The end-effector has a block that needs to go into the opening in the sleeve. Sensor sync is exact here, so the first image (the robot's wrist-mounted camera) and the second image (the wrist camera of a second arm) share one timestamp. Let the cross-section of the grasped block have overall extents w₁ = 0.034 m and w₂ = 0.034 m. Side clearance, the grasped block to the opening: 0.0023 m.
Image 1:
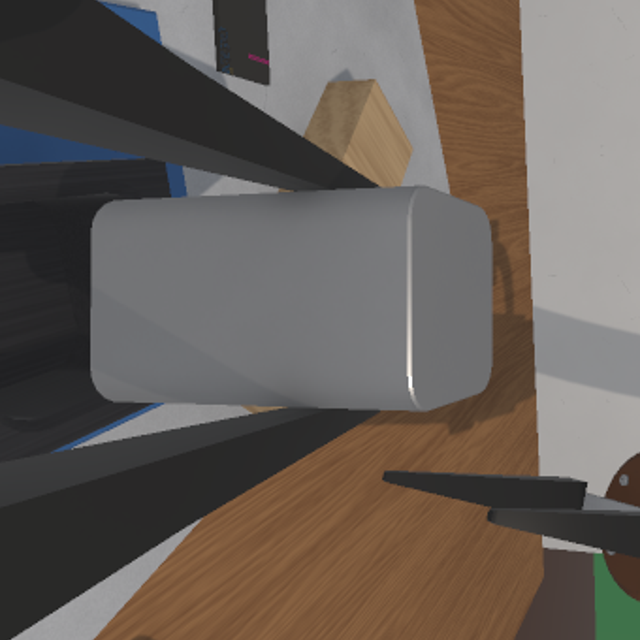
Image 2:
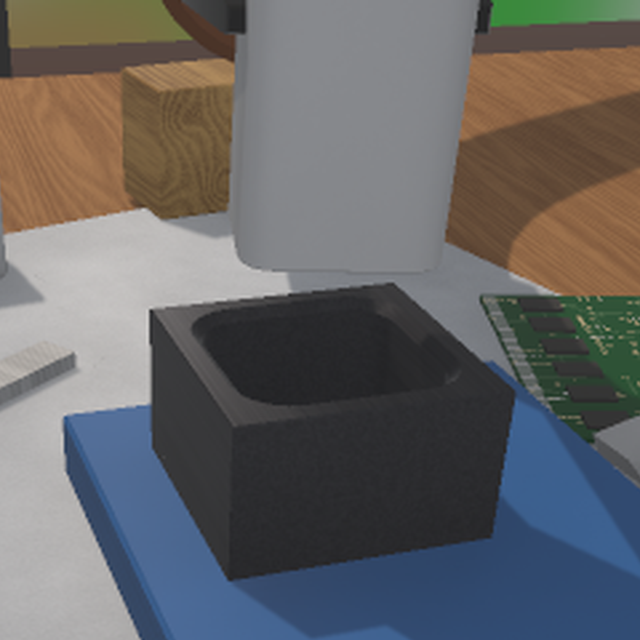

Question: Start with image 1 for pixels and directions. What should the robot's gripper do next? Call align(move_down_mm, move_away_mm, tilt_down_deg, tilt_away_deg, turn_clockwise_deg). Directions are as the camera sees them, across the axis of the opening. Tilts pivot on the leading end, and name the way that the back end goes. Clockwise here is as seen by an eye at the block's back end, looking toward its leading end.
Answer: align(0.1, 0.0, 1, 0, -14)
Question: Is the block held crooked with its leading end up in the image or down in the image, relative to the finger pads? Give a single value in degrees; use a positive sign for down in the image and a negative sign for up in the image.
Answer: 1
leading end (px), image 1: (173, 301)
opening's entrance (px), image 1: (84, 300)
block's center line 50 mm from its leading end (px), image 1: (423, 299)
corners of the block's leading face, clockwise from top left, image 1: (89, 194), (238, 220), (238, 383), (88, 407)
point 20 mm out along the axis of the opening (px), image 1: (172, 301)
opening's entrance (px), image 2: (322, 346)
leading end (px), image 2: (330, 236)
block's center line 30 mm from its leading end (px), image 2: (347, 51)
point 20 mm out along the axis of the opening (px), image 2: (330, 238)
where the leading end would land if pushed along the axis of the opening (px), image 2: (322, 346)
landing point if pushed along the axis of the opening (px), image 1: (84, 299)
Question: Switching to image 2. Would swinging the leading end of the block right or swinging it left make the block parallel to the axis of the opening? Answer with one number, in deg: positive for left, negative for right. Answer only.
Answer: -1
